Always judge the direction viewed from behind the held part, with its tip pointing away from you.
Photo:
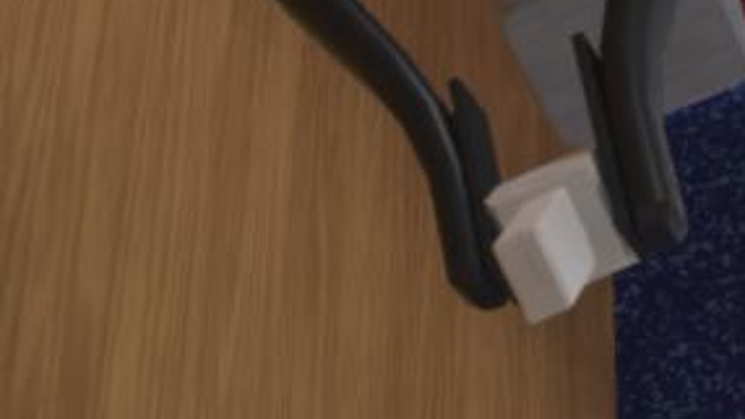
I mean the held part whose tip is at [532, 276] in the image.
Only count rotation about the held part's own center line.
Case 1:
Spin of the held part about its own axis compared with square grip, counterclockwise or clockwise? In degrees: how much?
clockwise, 4°
